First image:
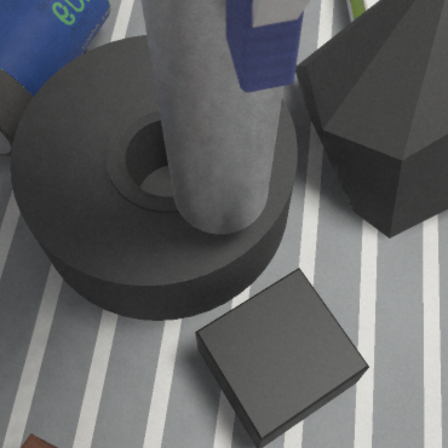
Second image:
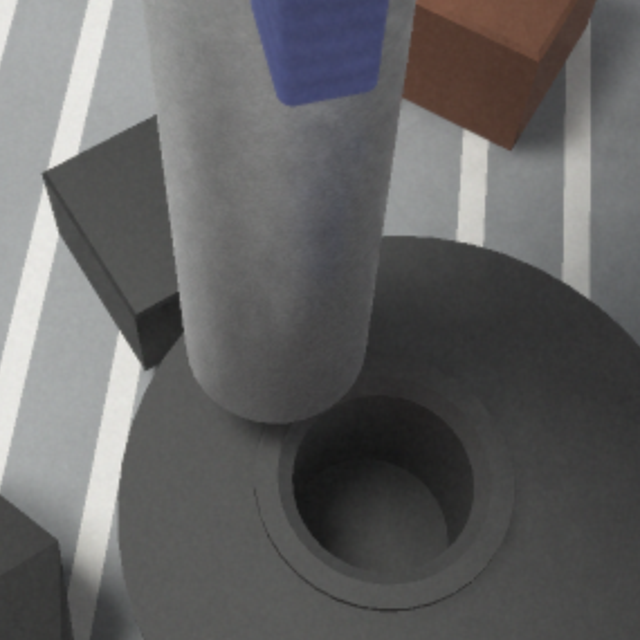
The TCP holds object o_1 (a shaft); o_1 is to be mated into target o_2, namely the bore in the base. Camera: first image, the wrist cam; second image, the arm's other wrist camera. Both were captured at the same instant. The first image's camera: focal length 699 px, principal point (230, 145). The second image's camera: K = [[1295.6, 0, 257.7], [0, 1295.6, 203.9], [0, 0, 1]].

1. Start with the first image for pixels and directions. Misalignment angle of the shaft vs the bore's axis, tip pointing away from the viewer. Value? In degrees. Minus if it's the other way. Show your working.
Tip at (220, 192)
50 mm back along its center line: (219, 88)
If it were straight, that would be at (217, 79)
The difference has a component of 9.9 px toward the viewer
At about 4.37 px/mm, that's 9.9 / 4.37 = 2.3 mm
Its tail end leans asin(2.3 / 50) = 3° that way, so its tip points away from the viewer
Final answer: 3
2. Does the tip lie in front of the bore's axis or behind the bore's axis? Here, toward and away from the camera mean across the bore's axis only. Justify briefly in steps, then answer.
The first image: tip at (220, 192), bore at (168, 153)
The second image: tip at (276, 345), bore at (384, 476)
Let g be the gap along the axis, d the offset away from the first image's camera, and s the offset to the right in the first image
s ≈ 12.5 mm
In the first image it looks -11.9 mm out along the axis: 0.49 g + 0.87 d - 0.06 s = -11.9
In the second image it looks 12.3 mm out along the axis: 0.31 g - 0.87 d - 0.39 s = 12.3
Solving: g = 7.5 mm, d = -17.1 mm
Final answer: In front
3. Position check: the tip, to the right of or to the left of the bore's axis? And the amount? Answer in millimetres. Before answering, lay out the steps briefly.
Tip at (220, 192), bore at (168, 153)
Gap along the axis ≈ 7.6 mm
Pushed straight in, it lands at (221, 204)
Its miss has a component of 46.8 px to the right
Scale that way ≈ 3.74 px/mm
Offset = 46.8 / 3.74 = 12.5 mm
Final answer: 12.5 mm right
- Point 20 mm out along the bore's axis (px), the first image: (162, 114)
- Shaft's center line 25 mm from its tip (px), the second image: (276, 252)
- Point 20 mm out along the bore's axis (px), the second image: (398, 424)
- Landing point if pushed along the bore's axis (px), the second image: (275, 367)
